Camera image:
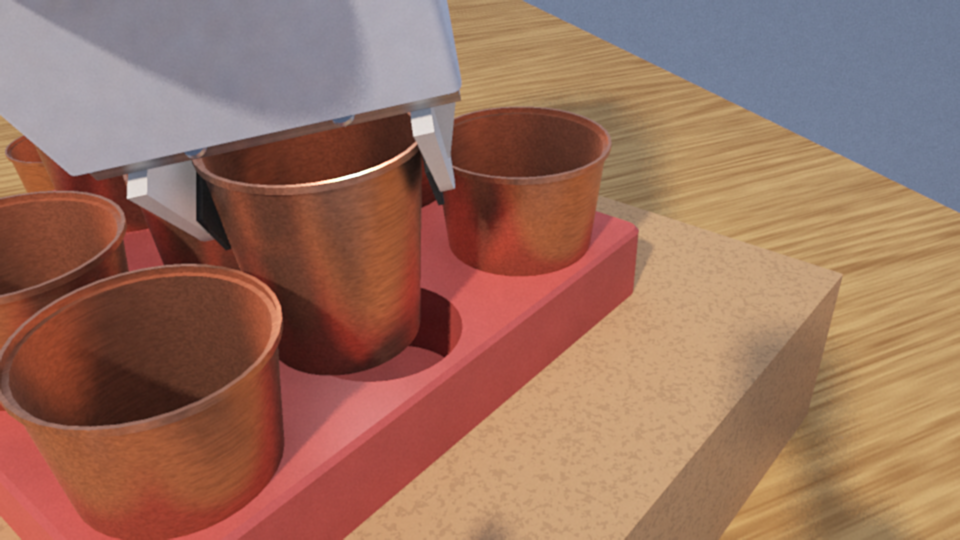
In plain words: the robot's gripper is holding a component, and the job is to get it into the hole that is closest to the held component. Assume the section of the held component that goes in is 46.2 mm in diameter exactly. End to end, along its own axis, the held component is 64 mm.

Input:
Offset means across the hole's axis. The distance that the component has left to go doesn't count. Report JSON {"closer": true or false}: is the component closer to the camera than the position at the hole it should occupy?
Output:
{"closer": false}
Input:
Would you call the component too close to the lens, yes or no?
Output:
No
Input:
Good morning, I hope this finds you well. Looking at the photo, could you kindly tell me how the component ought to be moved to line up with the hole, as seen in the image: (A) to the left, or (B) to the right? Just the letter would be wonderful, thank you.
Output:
B
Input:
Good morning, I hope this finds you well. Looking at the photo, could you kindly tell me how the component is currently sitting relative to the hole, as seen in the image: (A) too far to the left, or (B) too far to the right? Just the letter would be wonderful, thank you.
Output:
A
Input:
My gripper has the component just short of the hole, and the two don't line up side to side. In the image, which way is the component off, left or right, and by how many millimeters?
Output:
Left, 11 mm
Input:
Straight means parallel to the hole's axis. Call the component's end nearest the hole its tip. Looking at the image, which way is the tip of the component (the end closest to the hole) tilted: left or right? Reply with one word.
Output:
right
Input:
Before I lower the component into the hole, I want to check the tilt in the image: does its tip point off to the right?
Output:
Yes
